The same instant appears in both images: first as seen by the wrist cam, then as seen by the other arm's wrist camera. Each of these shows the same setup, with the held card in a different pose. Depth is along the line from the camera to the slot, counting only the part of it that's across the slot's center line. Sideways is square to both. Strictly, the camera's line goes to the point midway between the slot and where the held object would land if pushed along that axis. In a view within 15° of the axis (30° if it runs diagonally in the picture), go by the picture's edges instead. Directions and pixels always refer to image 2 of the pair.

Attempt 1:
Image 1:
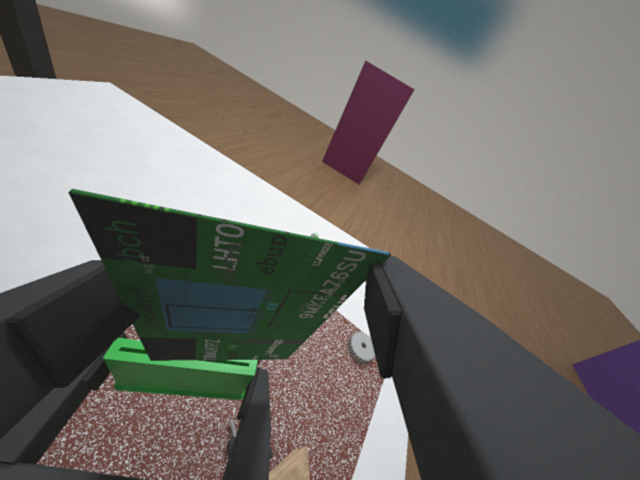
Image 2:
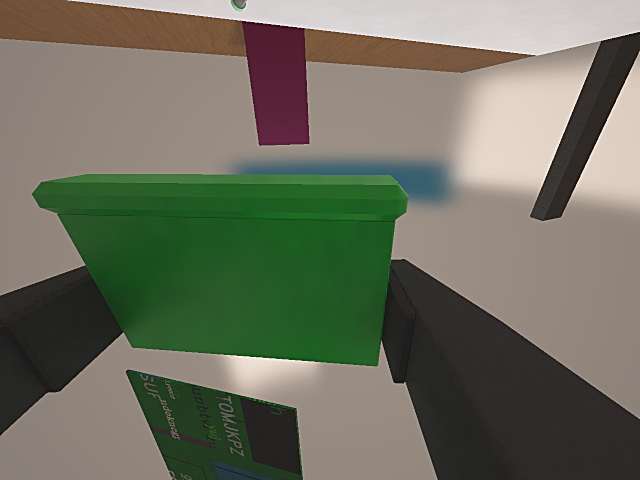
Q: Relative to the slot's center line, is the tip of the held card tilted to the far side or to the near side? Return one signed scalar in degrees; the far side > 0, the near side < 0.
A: 5
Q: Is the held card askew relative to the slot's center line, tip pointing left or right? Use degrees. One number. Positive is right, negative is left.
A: 3
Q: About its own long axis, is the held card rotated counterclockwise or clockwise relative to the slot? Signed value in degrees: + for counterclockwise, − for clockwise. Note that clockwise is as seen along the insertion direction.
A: 7
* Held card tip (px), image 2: (203, 387)
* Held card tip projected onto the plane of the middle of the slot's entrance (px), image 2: (188, 350)
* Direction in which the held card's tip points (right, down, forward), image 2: [-0.01, -0.94, -0.35]

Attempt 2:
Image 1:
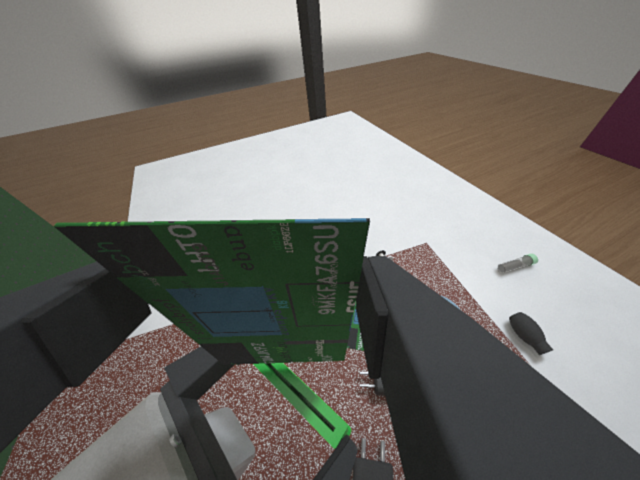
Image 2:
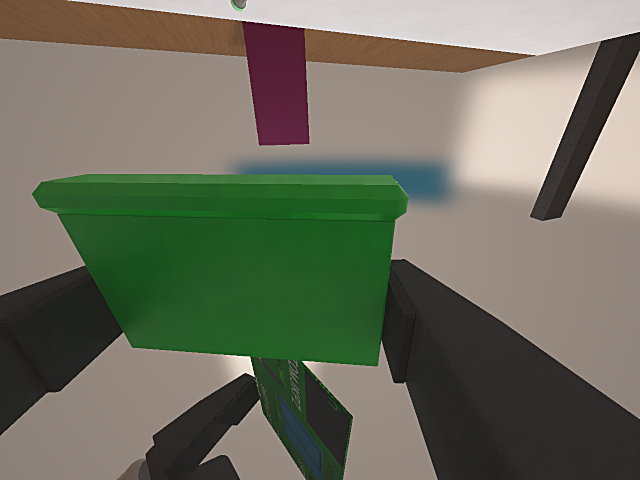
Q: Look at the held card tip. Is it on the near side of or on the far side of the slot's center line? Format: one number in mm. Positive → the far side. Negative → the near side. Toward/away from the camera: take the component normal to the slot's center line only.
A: 3
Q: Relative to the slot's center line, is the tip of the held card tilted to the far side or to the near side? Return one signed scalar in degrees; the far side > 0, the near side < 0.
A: -4
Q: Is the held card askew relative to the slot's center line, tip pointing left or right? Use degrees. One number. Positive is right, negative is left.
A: 1
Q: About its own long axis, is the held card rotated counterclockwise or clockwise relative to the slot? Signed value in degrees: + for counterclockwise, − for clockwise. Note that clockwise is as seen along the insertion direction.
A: 40
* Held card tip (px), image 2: (279, 339)
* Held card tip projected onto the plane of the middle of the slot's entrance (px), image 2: (278, 327)
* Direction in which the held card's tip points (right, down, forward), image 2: [0.03, -0.87, -0.50]
